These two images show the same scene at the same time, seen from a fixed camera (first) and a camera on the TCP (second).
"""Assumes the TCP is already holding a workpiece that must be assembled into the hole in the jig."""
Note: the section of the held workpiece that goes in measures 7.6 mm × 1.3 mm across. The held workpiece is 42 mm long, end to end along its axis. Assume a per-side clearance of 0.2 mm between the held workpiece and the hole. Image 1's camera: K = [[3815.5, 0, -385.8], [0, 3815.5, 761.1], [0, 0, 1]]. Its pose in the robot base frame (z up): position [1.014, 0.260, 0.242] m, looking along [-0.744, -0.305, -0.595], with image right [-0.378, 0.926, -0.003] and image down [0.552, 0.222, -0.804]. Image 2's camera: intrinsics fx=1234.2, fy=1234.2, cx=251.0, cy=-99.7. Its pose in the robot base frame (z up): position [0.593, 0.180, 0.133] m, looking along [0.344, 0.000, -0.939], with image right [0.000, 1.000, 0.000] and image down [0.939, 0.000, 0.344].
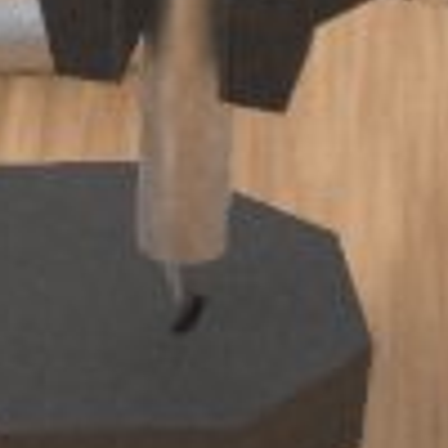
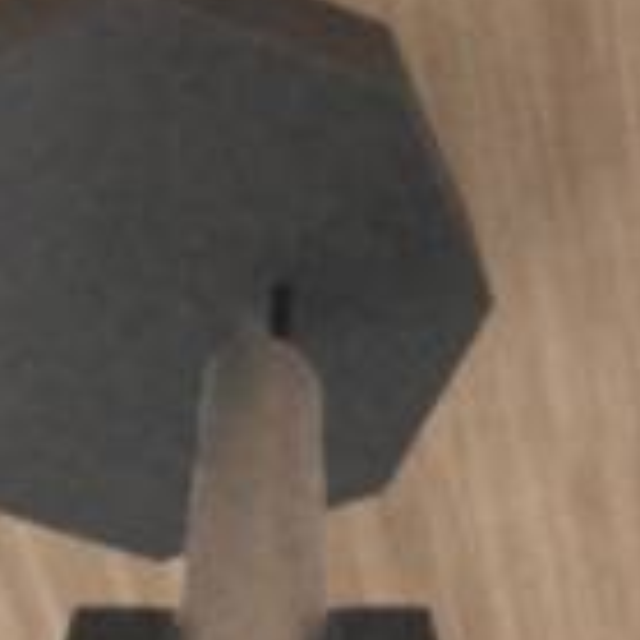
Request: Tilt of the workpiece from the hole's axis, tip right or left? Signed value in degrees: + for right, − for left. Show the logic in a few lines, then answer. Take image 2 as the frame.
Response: Tip at [265, 338]
20 mm back along its center line: [257, 525]
If it were straight, that would be at [267, 523]
The difference has a component of 10.3 px left
At about 13.63 px/mm, that's 10.3 / 13.63 = 0.8 mm
Its rear end leans asin(0.8 / 20) = 2° that way, so its tip points right
Final answer: +2
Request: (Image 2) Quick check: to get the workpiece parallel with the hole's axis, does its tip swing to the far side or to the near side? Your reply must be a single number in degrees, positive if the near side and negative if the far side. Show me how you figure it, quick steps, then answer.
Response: If it were straight, the workpiece would be seen about 40° from end-on
It's seen about 40° from end-on
Its rear end leans 40 - 40 = 0°
Final answer: 0
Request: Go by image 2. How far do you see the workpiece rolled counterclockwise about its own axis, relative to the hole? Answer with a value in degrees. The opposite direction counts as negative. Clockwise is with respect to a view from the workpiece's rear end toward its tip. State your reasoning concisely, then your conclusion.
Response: Across its tip, its midline runs from [258, 341] to [271, 336]
Matched to the hole, that would run from [257, 338] to [272, 338]
So it's rolled about 27° counterclockwise
Final answer: +27
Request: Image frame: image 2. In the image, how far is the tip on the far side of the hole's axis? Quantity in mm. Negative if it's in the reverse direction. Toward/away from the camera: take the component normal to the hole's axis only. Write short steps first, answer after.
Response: Image 2: tip at [265, 338], hole at [280, 322]
Image 1: tip at [178, 289], hole at [189, 314]
Let g be the gap along the axis, d the offset away from image 2's camera, and s the offset to the right in image 2
s ≈ -1.4 mm
In image 2 it looks 1.3 mm out along the axis: 0.63 g + 0.78 d + 0.01 s = 1.3
In image 1 it looks 2.5 mm out along the axis: 0.87 g - 0.48 d - 0.09 s = 2.5
Solving: g = 2.5 mm, d = -0.4 mm
Final answer: -0.4
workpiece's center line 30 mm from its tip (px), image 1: [192, 26]
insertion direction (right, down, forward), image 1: [0.00, 0.80, 0.59]
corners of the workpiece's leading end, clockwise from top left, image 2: [239, 309], [251, 304], [290, 367], [277, 372]
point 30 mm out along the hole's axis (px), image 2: [290, 616]
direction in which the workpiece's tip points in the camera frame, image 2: [0.04, -0.35, 0.94]
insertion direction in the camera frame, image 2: [0.00, -0.34, 0.94]
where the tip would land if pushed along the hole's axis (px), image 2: [264, 319]
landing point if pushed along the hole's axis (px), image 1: [176, 310]
